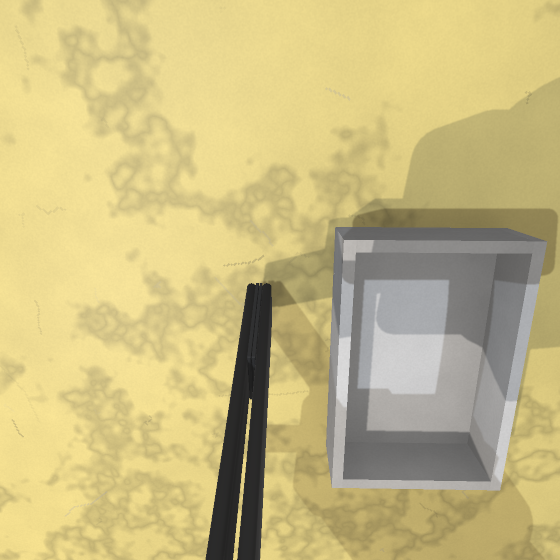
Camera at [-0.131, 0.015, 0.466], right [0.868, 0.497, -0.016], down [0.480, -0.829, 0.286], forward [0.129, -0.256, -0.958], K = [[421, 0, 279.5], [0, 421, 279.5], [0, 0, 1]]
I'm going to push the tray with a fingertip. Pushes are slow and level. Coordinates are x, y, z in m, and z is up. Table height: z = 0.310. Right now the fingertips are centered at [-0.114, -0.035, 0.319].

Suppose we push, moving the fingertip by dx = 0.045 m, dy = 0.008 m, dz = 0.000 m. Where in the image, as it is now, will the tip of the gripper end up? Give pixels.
[373, 340]

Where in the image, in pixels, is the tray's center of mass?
[415, 355]

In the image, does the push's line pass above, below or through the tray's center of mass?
Through it

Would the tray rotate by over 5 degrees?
No
